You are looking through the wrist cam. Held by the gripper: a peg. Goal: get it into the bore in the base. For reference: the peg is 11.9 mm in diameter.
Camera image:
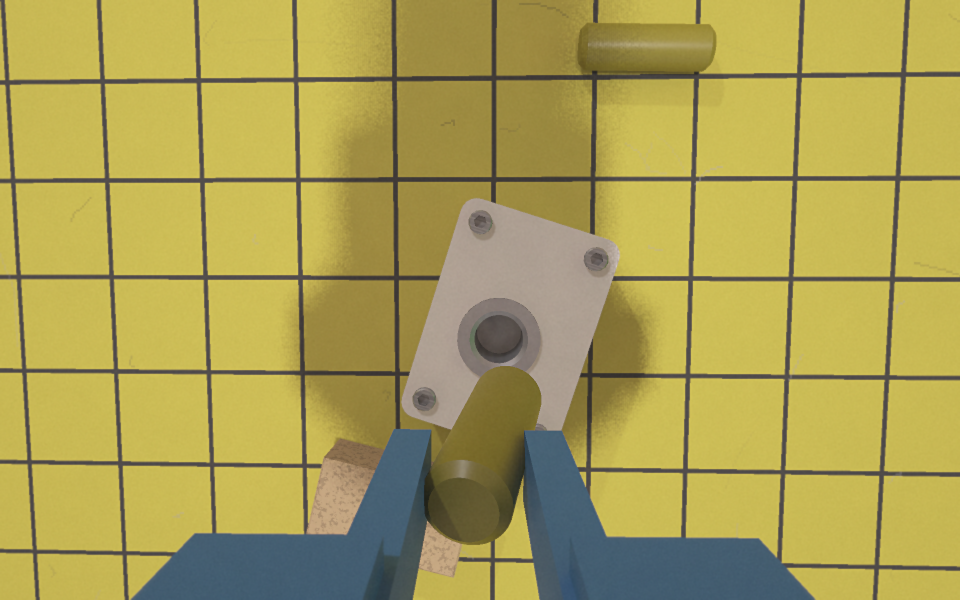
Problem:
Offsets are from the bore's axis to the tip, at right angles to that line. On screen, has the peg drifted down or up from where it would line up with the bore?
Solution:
Down

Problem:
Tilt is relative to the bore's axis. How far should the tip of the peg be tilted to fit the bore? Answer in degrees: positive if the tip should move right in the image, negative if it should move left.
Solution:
-10°

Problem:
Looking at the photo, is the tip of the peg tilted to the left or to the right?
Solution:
To the right.

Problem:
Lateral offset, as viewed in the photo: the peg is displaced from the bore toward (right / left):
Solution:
Right

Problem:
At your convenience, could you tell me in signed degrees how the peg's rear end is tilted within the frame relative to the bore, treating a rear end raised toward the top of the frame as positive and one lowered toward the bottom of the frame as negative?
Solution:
-10°

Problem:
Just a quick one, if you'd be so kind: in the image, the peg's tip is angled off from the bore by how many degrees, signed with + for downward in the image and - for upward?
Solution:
-10°
